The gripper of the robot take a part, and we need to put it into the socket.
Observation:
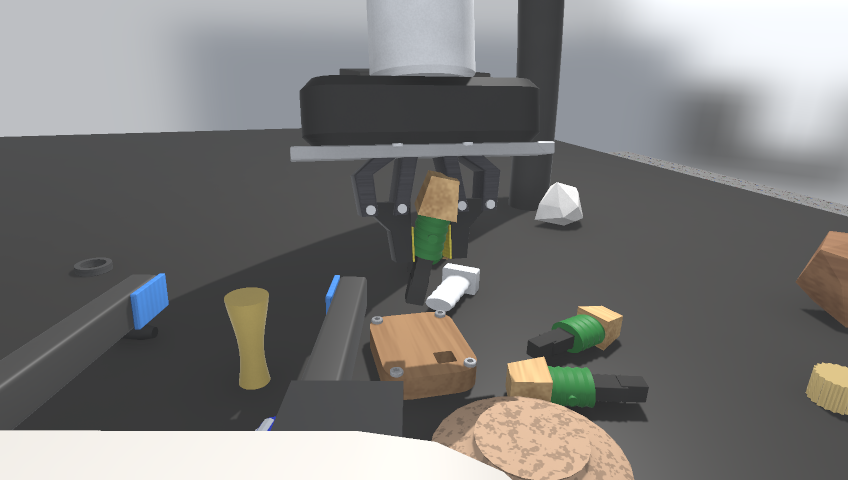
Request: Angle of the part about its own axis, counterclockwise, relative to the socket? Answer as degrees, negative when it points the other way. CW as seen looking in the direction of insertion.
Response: -10.1
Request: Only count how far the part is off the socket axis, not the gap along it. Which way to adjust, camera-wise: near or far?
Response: Near.
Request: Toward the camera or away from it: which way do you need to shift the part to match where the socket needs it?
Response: Toward
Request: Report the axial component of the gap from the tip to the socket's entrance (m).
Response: 0.029
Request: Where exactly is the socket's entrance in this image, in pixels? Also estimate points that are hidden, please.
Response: (444,356)
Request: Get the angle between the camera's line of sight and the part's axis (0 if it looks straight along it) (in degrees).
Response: 67.5
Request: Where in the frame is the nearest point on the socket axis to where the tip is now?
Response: (447,307)
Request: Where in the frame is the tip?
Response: (413,301)
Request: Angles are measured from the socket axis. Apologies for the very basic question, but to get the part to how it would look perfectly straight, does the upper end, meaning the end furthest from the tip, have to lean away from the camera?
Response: No
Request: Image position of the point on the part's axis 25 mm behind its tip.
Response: (424,256)
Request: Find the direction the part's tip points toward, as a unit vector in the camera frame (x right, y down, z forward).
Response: [-0.22, 0.94, 0.27]
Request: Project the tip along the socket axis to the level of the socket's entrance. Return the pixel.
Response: (412,349)
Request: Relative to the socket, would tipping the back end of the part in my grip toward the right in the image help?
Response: No
